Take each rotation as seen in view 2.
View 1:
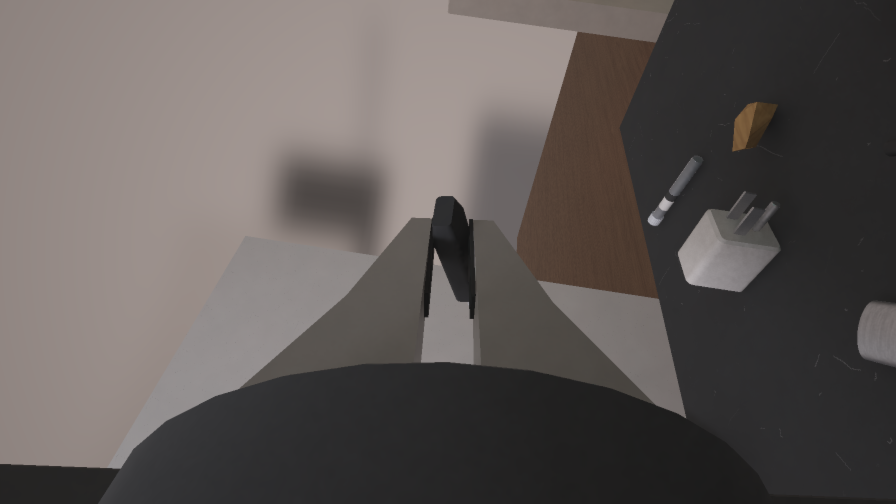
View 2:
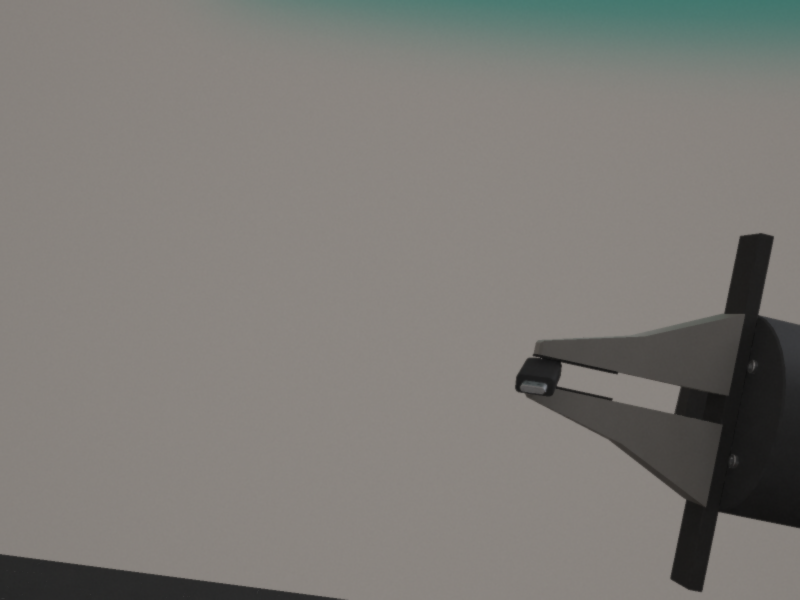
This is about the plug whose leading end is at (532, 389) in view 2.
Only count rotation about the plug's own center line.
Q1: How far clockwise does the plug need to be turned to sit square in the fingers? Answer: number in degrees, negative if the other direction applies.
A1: 5
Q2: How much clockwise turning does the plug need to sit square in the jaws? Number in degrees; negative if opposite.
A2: 5
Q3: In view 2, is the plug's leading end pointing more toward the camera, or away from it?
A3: toward
